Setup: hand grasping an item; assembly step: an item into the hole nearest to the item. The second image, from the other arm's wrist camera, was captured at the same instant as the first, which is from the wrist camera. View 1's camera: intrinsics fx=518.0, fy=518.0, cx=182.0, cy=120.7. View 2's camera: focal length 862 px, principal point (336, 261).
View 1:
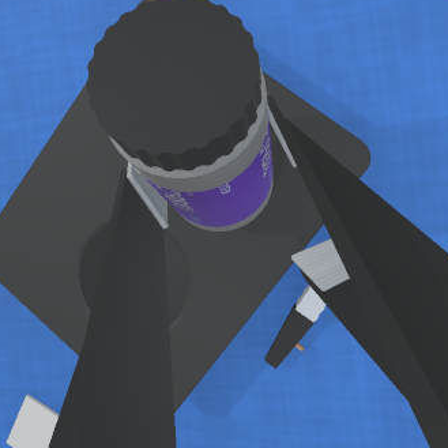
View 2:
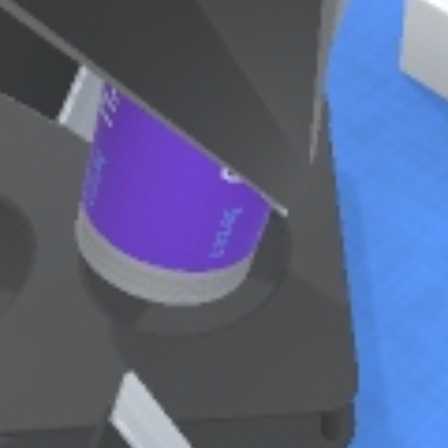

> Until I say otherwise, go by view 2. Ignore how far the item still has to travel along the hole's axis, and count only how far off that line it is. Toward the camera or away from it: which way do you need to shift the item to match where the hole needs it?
Away

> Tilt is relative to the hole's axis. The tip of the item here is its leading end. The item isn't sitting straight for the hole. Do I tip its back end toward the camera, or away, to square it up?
Toward

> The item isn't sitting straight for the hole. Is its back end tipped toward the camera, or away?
Away

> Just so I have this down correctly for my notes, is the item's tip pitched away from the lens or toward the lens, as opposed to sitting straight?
Toward

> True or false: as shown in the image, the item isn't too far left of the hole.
False

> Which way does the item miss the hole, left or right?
left

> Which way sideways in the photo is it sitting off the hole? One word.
left

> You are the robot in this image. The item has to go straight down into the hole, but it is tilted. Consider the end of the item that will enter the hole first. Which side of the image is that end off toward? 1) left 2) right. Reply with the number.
1

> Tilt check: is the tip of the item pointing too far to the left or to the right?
left

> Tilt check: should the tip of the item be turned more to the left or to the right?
right
